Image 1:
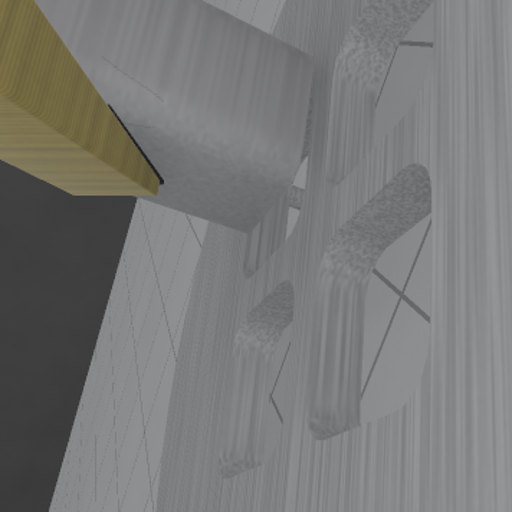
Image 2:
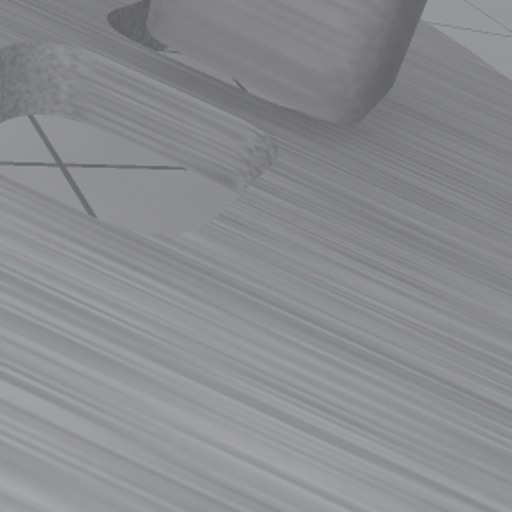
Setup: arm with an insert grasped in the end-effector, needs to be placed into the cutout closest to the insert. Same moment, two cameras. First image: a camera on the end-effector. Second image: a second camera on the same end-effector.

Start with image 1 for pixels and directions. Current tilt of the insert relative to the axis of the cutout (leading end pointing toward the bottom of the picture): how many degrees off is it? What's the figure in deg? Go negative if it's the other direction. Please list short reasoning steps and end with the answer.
Leading end at [277, 147]
20 mm back along its center line: [150, 94]
If it were straight, that would be at [149, 97]
The difference has a component of 3.3 px toward the top of the picture
At about 6.81 px/mm, that's 3.3 / 6.81 = 0.5 mm
Its rear end leans asin(0.5 / 20) = 1° that way, so its leading end points toward the bottom of the picture
Final answer: +1

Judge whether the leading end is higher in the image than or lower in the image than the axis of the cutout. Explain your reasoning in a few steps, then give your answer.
Leading end at [277, 147], cutout at [275, 188]
Gap along the axis ≈ 1.6 mm
Pushed straight in, it lands at [287, 151]
Its miss has a component of 38.7 px toward the top of the picture
Scale that way ≈ 5.98 px/mm
Offset = 38.7 / 5.98 = 6.5 mm
Final answer: Higher
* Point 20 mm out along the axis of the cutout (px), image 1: [149, 143]
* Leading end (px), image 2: [279, 55]
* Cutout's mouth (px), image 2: [247, 45]
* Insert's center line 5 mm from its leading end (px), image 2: [292, 10]
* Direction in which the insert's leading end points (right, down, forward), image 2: [-0.33, 0.70, 0.64]
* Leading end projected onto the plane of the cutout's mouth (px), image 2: [275, 70]

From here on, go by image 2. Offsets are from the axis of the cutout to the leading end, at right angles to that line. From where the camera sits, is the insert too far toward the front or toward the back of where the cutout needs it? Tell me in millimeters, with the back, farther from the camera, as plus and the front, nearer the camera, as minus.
-5.2 mm

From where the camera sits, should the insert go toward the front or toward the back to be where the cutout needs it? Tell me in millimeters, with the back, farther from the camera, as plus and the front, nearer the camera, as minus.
+5.2 mm

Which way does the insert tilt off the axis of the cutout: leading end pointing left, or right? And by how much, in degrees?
2° left

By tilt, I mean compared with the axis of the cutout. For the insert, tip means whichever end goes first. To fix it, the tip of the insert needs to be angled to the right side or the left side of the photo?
It needs to be angled to the right side.
